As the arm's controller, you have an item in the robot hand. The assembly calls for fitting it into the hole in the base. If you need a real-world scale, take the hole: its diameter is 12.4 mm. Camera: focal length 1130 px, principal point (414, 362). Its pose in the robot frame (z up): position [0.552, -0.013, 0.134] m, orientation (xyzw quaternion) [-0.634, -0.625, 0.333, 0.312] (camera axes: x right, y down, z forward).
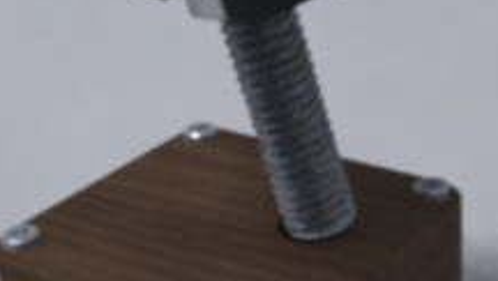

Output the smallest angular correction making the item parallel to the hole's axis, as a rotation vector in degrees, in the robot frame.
[-11, -1, 0]

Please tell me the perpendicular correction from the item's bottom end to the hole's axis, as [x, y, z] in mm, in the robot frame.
[-1.2, -1.5, 0.0]

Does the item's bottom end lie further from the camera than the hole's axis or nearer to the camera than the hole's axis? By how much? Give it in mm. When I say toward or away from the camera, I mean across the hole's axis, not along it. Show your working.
Tip at (322, 221), hole at (314, 224)
Gap along the axis ≈ 1.2 mm
Pushed straight in, it lands at (322, 228)
Its miss has a component of 4.1 px nearer to the camera
Scale that way ≈ 2.92 px/mm
Offset = 4.1 / 2.92 = 1.4 mm
So: nearer, 1.4 mm

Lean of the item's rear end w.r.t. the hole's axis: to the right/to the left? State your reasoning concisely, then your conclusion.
Tip at (322, 221)
30 mm back along its center line: (268, 49)
If it were straight, that would be at (305, 43)
The difference has a component of 37.8 px to the left
At about 6.76 px/mm, that's 37.8 / 6.76 = 5.6 mm
Its rear end leans asin(5.6 / 30) = 11° that way, so its tip points to the right
So: left

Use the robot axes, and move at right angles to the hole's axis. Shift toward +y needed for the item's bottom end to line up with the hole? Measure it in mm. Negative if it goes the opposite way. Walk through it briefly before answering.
Move to the right ≈ -1.3 mm, along [-0.12, 0.99, 0.00]
Move further from the camera ≈ 1.4 mm, along [-0.99, -0.12, 0.00]
y: -1.3 × 0.99 + 1.4 × -0.12 = -1.5 mm
So: -1.5
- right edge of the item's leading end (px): (355, 213)
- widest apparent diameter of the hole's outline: 75 px
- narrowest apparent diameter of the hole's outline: 36 px
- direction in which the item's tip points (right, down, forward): [0.22, 0.78, 0.59]
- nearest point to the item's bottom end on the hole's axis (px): (313, 218)
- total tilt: 11°
